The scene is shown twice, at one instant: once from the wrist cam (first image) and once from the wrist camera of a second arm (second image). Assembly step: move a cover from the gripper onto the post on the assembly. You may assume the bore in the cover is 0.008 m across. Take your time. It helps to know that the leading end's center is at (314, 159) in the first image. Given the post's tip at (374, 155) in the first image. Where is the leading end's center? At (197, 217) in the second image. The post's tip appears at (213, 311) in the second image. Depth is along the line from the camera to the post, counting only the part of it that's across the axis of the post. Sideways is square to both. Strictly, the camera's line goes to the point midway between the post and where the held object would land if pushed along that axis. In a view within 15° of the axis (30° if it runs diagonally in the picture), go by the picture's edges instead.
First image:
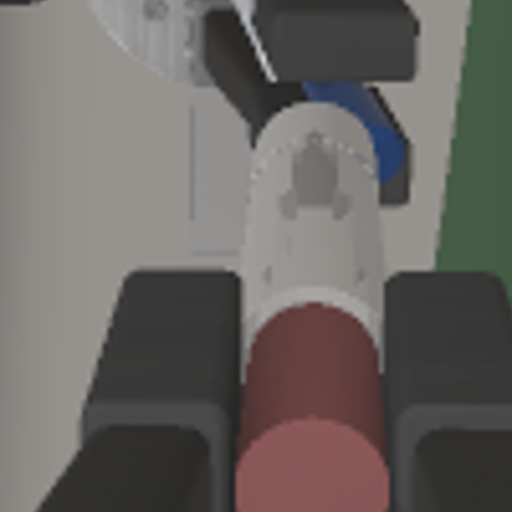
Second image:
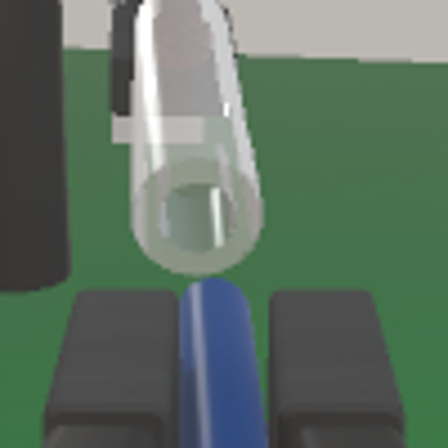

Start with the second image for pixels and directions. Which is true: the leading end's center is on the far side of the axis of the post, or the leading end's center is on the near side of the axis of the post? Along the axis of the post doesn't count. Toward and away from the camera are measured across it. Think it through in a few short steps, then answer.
The second image: leading end at (197, 217), post at (213, 311)
The first image: leading end at (314, 159), post at (374, 155)
Let g be the gap along the axis, d the offset away from the second image's camera, and s the offset to the right in the second image
s ≈ -1.0 mm
In the second image it looks 9.8 mm out along the axis: 0.34 g - 0.94 d - 0.01 s = 9.8
In the first image it looks -3.1 mm out along the axis: 0.33 g + 0.54 d + 0.78 s = -3.1
Solving: g = 6.3 mm, d = -8.1 mm
=> near side

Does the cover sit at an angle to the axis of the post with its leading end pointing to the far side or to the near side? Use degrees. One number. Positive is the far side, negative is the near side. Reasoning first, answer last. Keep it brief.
Leading end at (197, 217)
50 mm back along its center line: (183, 63)
If it were straight, that would be at (191, 113)
The difference has a component of 51.3 px to the near side
At about 7.33 px/mm, that's 51.3 / 7.33 = 7.0 mm
Its back end leans asin(7.0 / 50) = 8° that way, so its leading end points to the far side
=> 8

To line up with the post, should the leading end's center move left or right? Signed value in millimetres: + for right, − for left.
1.0

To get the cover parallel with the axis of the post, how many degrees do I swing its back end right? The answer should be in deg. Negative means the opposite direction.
1

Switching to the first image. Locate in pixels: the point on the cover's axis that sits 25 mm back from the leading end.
(314, 225)

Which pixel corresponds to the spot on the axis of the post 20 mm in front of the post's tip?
(405, 208)

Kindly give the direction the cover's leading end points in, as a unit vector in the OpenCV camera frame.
[0.01, -0.24, 0.97]

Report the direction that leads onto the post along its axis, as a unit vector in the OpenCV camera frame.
[-0.13, -0.26, 0.96]

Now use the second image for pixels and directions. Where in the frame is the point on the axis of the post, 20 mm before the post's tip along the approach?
(209, 251)

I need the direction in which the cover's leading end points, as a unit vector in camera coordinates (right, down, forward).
[0.05, 0.39, -0.92]

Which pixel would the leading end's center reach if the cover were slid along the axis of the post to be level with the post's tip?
(198, 235)

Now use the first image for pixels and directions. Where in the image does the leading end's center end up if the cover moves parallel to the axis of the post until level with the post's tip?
(307, 144)
